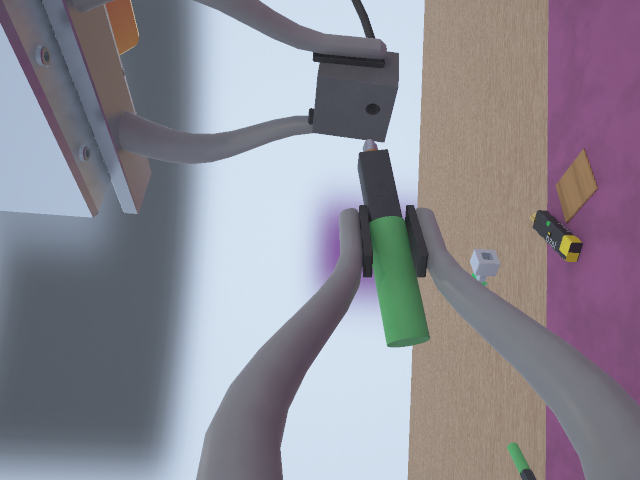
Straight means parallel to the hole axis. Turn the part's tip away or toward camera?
away

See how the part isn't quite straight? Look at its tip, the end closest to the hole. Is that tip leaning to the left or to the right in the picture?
Left

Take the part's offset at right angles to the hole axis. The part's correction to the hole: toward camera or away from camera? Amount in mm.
Away from camera, 10 mm.

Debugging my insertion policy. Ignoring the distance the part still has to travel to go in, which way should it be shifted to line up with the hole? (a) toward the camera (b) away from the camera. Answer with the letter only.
b
